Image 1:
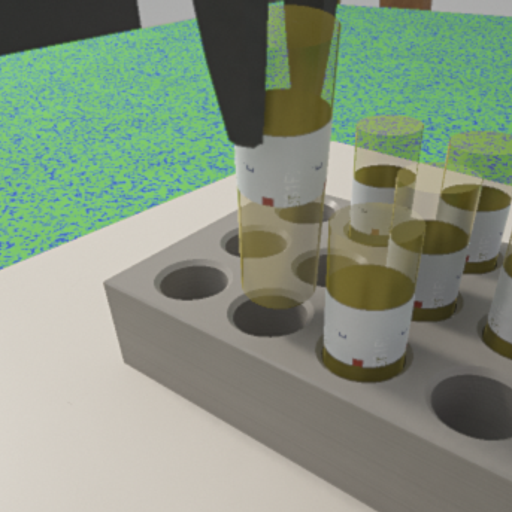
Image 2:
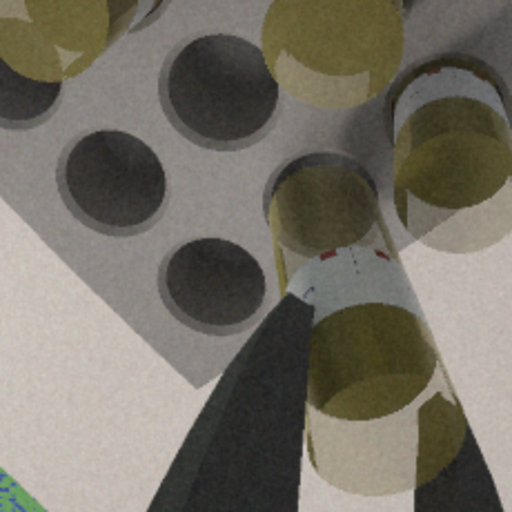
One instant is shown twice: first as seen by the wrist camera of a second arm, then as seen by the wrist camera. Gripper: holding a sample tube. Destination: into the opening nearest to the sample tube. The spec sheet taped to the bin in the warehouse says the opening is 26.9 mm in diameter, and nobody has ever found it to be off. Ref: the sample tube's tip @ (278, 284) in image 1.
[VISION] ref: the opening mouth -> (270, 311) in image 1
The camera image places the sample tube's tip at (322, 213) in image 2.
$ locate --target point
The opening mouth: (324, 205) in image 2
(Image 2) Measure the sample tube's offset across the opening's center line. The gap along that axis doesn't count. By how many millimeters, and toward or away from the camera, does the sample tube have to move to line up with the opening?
3.3 mm away from the camera.

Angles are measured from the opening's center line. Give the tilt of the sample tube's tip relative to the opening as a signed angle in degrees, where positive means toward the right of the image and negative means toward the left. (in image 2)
-11°

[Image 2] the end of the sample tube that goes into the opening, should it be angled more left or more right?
right
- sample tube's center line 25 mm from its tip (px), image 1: (280, 224)
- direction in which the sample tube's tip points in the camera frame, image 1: [0.01, 0.63, 0.77]
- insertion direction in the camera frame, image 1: [0.04, 0.77, 0.63]
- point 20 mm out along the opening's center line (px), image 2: (318, 243)
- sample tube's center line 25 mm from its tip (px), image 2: (337, 265)
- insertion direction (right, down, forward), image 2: [0.02, -0.43, 0.90]
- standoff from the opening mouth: 10.8 mm
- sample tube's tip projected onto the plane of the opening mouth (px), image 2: (326, 193)
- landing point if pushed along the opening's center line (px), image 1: (279, 310)
